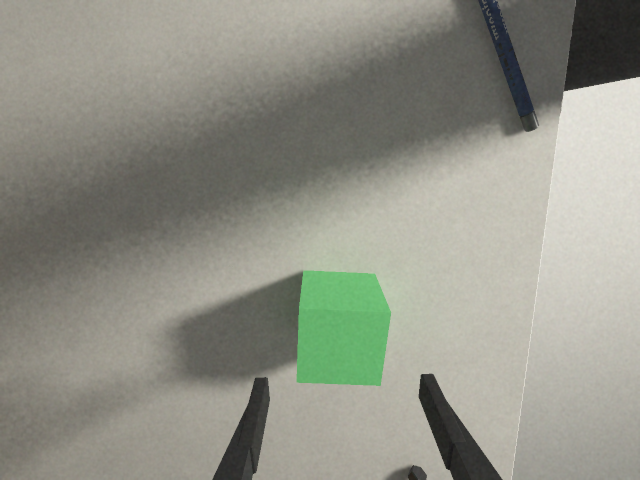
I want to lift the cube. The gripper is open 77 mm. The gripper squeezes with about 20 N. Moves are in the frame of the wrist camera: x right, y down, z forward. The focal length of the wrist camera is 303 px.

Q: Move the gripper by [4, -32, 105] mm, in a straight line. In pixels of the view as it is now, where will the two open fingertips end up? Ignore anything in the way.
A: [294, 291] and [383, 289]

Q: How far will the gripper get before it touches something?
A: About 104 mm
